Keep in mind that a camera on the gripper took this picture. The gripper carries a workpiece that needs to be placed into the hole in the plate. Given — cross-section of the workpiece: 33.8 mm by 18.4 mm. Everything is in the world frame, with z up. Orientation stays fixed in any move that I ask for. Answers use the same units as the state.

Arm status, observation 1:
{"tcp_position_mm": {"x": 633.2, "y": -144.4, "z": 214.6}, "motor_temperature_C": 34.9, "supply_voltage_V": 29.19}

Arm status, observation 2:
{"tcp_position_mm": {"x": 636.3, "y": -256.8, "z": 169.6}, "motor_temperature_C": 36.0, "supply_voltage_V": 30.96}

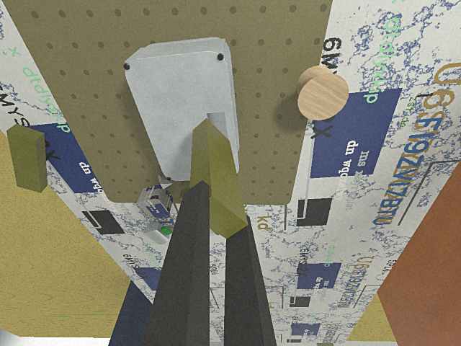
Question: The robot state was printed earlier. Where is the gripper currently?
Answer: {"x": 636.3, "y": -256.8, "z": 169.6}
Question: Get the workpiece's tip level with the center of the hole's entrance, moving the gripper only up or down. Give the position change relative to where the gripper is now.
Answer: {"x": 0.0, "y": 0.0, "z": -21.3}
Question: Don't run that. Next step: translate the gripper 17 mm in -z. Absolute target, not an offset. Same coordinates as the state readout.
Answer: {"x": 636.3, "y": -256.8, "z": 152.6}
